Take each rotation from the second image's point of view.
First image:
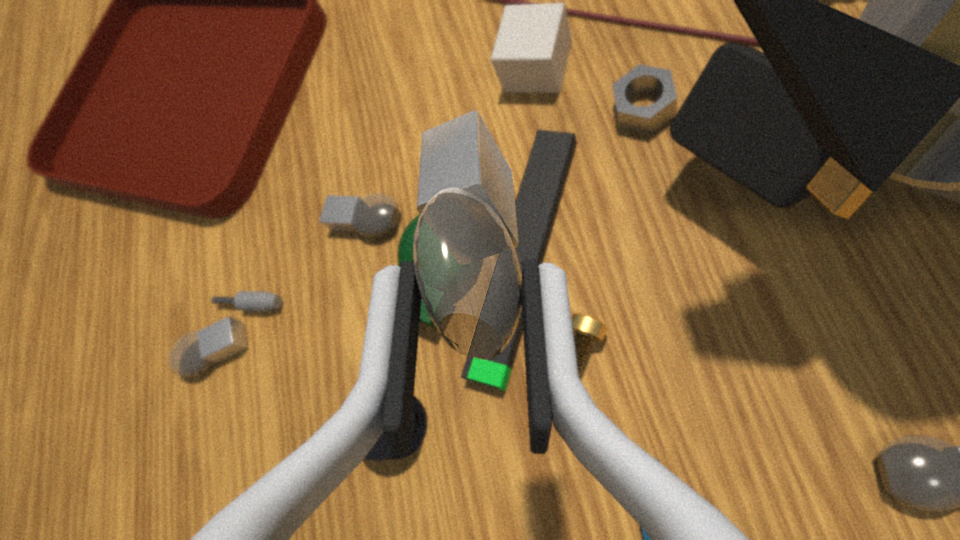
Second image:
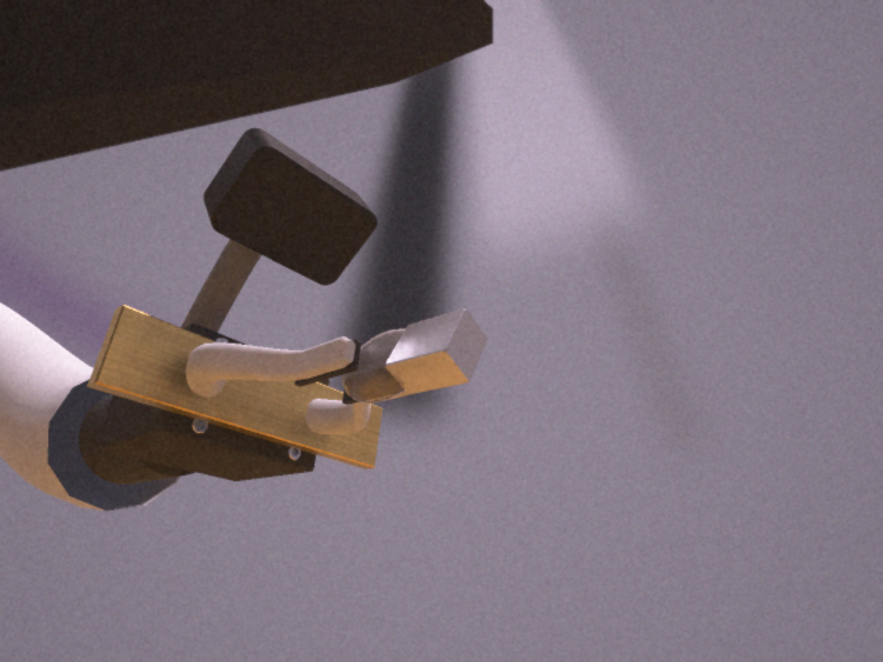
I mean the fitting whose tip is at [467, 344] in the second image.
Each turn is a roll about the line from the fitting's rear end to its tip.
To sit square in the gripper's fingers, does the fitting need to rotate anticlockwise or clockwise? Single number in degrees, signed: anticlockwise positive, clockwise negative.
23.9
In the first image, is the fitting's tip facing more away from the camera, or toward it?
away
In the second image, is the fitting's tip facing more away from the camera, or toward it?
toward
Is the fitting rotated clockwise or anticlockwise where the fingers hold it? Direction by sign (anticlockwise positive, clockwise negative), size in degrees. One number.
-23.9
